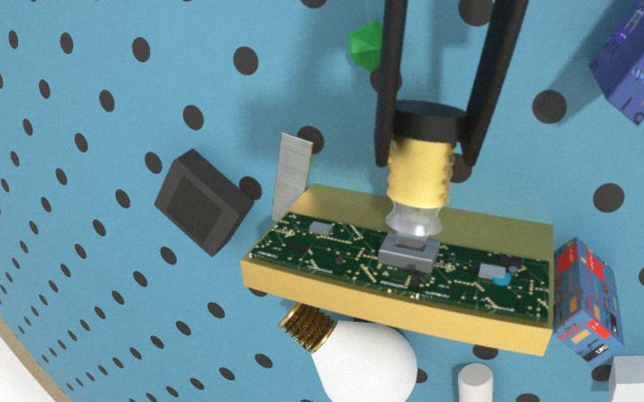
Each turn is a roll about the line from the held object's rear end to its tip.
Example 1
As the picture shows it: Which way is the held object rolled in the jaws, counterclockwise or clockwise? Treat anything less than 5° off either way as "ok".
clockwise
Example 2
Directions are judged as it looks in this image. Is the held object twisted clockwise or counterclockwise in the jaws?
clockwise
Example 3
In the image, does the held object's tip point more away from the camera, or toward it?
away
